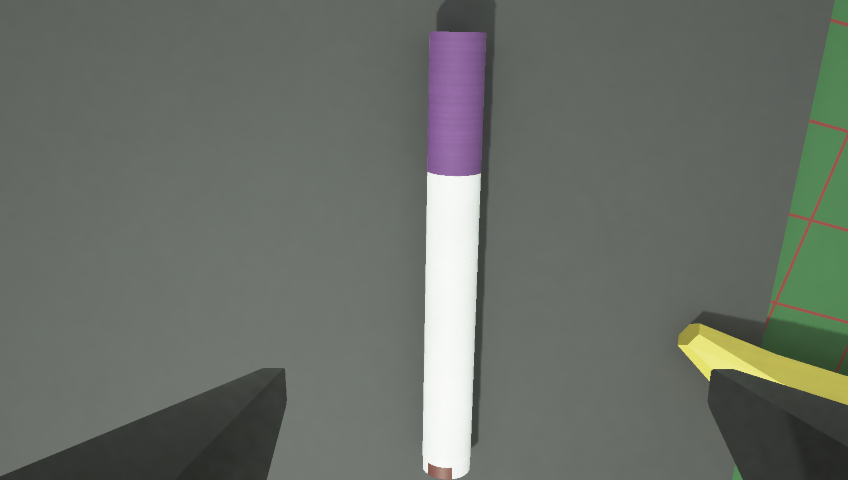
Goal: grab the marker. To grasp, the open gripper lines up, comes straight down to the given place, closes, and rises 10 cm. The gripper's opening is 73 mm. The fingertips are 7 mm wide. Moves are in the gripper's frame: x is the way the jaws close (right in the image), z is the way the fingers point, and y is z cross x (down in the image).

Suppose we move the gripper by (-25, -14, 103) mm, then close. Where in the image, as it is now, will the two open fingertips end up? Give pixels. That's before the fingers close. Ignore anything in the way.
(269, 184) and (509, 184)

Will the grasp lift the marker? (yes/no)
yes

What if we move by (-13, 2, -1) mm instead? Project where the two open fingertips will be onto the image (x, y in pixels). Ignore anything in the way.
(209, 399) and (632, 401)

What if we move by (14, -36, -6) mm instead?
(359, 188) and (843, 187)

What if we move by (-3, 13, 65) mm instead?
(325, 315) and (603, 315)
